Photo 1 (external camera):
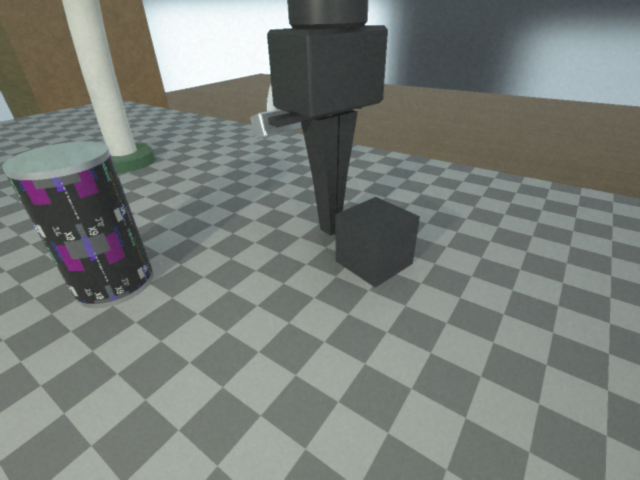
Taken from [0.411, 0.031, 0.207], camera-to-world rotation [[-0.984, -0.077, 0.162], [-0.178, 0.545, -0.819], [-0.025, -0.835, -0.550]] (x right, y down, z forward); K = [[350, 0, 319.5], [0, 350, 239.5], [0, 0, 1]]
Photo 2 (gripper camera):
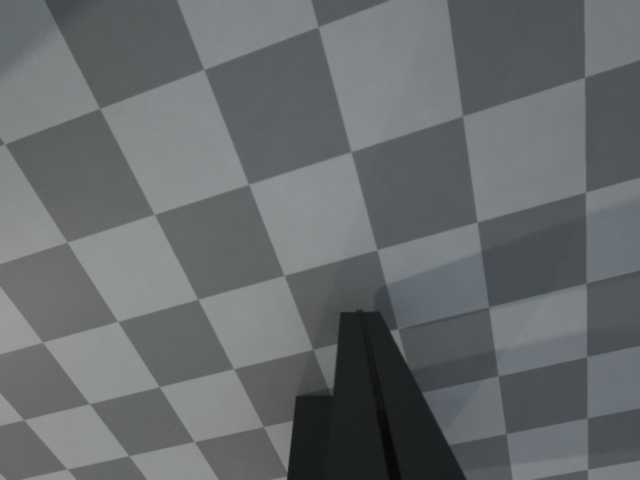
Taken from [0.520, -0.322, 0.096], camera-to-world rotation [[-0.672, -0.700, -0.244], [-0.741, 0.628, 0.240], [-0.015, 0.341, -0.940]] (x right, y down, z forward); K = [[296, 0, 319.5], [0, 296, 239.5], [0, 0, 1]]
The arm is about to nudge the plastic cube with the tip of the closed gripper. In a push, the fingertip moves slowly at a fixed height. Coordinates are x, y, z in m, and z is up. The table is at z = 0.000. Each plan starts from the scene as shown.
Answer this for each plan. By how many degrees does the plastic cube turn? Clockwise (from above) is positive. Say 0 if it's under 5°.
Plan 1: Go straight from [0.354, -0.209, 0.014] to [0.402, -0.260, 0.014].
-25
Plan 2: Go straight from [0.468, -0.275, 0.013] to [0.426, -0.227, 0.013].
-36
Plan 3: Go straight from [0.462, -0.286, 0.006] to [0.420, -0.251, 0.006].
0
